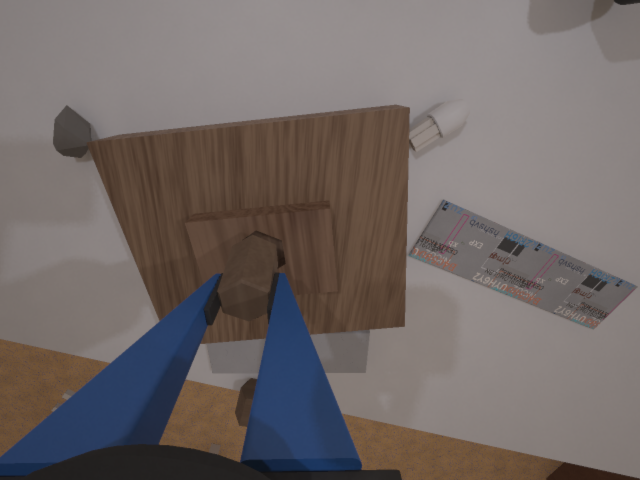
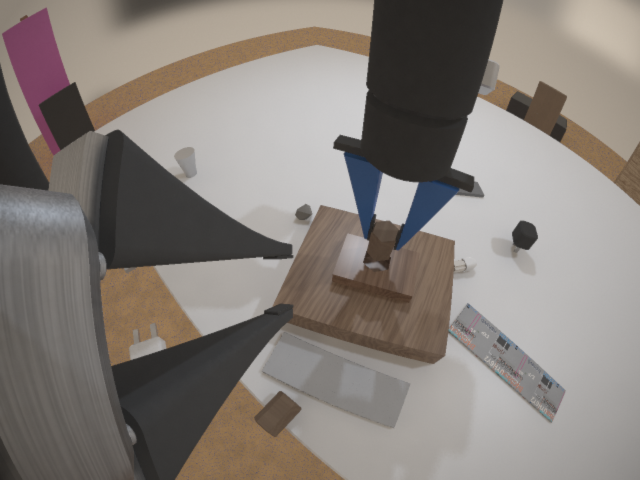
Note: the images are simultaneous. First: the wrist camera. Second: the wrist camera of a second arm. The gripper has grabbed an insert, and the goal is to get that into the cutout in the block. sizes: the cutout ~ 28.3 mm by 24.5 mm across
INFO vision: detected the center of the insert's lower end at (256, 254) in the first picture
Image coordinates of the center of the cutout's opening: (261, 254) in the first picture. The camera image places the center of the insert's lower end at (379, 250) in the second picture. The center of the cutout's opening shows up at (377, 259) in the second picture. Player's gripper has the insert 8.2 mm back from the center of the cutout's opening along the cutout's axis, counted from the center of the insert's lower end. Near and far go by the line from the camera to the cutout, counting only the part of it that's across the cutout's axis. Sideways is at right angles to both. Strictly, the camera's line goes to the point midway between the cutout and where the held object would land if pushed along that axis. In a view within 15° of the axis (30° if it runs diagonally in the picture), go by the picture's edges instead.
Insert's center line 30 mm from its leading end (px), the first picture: (246, 296)
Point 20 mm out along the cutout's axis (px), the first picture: (254, 274)
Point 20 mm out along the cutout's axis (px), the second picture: (381, 246)
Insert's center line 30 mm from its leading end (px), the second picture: (384, 233)
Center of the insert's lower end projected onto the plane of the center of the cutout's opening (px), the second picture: (377, 255)
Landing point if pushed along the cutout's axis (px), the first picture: (258, 246)
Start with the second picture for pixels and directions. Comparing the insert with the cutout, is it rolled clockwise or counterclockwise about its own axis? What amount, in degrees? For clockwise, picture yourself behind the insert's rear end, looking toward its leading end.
Clockwise, 5 degrees
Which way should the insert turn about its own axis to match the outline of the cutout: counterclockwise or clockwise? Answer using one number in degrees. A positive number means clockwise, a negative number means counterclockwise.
-5
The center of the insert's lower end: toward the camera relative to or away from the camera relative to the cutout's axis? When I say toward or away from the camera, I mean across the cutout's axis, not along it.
Away
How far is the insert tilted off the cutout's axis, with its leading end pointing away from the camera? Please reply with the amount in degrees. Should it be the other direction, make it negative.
9
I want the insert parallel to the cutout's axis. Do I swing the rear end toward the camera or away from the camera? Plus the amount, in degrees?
Away, 9 degrees
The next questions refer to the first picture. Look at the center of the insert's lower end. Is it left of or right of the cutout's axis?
Left
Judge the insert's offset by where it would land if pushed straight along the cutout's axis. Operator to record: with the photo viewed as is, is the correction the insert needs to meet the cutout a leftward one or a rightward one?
Rightward
